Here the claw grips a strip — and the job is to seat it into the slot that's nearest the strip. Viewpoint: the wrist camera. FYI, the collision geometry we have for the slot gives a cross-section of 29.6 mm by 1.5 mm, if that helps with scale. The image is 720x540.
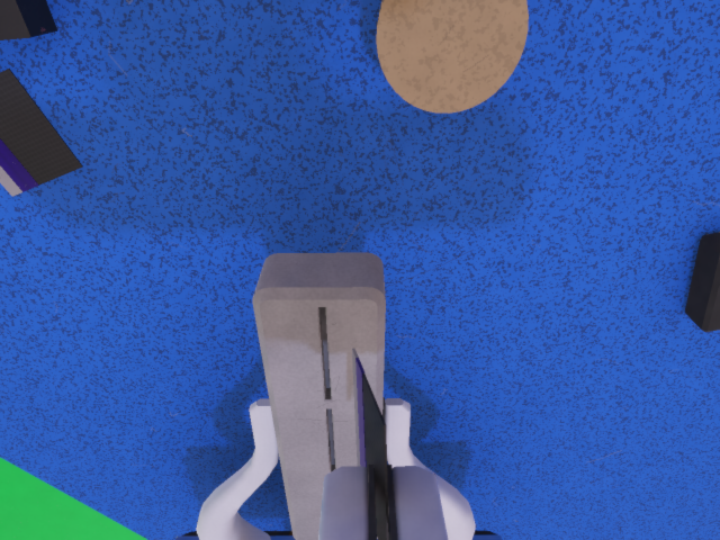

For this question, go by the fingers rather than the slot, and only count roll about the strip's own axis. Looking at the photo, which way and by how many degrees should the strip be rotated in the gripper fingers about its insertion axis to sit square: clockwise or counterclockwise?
clockwise, 2°

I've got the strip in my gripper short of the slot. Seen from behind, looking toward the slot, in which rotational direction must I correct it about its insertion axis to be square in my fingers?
Clockwise

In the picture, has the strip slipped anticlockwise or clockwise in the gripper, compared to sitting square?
anticlockwise

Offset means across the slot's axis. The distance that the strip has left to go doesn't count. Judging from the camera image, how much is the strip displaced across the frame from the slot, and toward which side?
7.4 mm toward the right

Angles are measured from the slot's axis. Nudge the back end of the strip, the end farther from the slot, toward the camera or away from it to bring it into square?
Away from it

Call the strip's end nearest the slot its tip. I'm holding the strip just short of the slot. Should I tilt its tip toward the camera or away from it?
Toward the camera.

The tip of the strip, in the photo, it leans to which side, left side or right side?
left

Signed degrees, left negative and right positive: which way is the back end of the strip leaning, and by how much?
+10°

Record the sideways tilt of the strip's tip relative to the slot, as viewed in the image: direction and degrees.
Left, 10°
